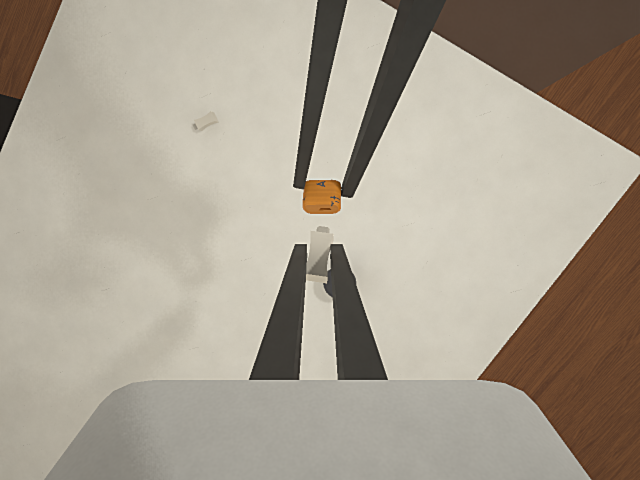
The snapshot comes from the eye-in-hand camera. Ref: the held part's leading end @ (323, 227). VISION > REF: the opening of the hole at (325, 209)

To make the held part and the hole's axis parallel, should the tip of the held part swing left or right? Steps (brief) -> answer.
Tip at (323, 227)
30 mm back along its center line: (315, 276)
If it were straight, that would be at (321, 277)
The difference has a component of 5.9 px left
At about 1.87 px/mm, that's 5.9 / 1.87 = 3.2 mm
Its rear end leans asin(3.2 / 30) = 6° that way, so its tip points right
Final answer: Left
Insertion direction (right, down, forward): [0.04, -0.90, 0.43]
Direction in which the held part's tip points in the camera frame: [0.15, -0.90, 0.42]
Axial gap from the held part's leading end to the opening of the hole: 11.2 mm
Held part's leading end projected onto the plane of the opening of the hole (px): (324, 210)
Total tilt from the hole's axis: 6 degrees
